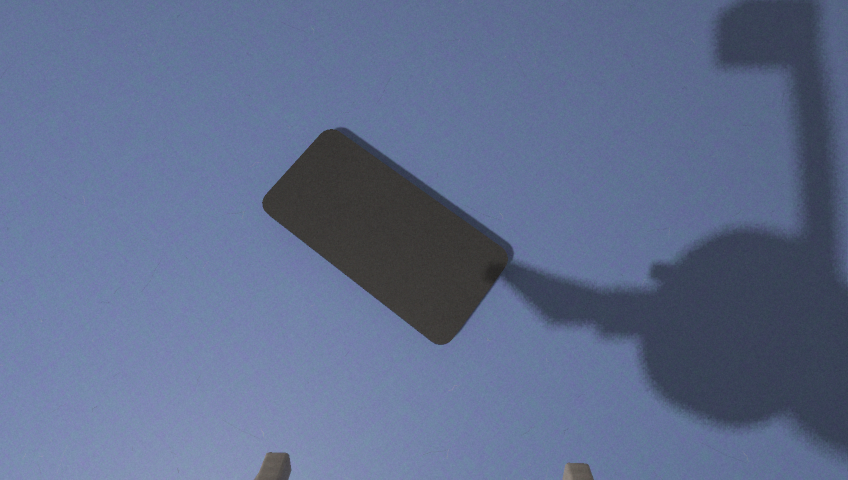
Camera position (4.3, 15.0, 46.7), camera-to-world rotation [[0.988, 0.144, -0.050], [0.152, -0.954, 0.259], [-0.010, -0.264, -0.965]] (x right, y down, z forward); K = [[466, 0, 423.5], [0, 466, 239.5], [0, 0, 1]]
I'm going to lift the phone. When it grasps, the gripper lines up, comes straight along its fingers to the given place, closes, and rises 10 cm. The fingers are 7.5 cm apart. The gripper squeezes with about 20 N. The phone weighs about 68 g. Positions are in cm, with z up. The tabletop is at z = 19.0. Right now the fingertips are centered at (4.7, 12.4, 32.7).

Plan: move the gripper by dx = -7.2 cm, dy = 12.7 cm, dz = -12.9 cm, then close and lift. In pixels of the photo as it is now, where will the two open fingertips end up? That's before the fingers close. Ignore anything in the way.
(283, 181) and (403, 184)

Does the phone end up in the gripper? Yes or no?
No
